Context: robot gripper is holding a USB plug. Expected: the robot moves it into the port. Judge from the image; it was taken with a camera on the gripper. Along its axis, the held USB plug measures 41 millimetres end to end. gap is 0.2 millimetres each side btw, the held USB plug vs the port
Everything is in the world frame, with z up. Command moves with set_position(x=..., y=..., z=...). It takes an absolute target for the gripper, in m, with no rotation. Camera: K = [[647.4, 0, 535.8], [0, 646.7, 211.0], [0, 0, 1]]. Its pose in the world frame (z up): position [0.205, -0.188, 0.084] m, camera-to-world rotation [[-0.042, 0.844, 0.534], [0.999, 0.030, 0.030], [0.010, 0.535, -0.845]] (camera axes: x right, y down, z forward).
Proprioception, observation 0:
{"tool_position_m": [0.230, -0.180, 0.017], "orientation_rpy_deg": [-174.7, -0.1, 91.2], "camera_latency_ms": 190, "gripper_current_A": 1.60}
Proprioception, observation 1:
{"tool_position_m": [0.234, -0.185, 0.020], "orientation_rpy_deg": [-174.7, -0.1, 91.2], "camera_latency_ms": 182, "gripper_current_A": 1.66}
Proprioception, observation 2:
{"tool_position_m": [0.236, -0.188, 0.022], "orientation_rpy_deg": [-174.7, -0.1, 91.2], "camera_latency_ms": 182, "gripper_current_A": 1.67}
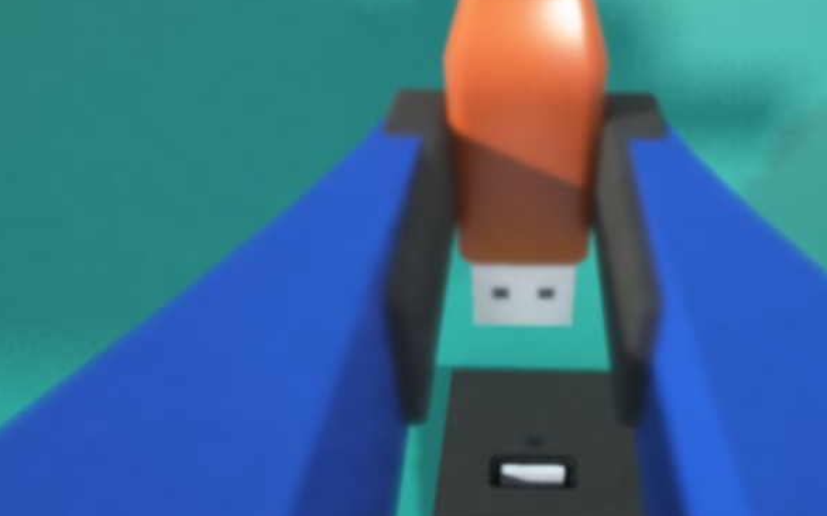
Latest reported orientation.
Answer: [-174.7, -0.1, 91.2]
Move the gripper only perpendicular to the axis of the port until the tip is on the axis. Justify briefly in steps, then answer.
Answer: Now at [0.236, -0.188, 0.022]
Move by [0.000, 0.002, -0.001]
x: 0.236 + 0.000 = 0.236
y: -0.188 + 0.002 = -0.186
z: 0.022 - 0.001 = 0.021
So: set_position(x=0.236, y=-0.186, z=0.021)
